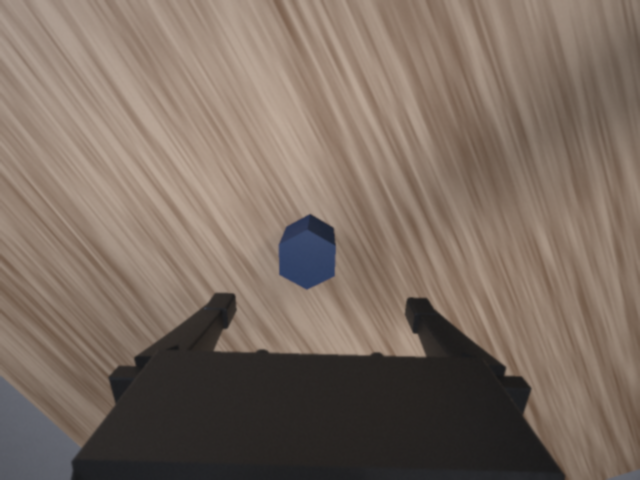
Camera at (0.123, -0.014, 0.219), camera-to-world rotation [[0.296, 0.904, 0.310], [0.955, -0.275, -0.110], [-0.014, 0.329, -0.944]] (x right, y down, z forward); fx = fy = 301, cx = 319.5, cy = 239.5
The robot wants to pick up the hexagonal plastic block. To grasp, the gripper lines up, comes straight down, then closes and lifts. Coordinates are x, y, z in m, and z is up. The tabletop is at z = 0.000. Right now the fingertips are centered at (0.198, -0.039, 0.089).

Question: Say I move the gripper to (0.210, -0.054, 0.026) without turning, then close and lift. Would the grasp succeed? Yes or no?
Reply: No
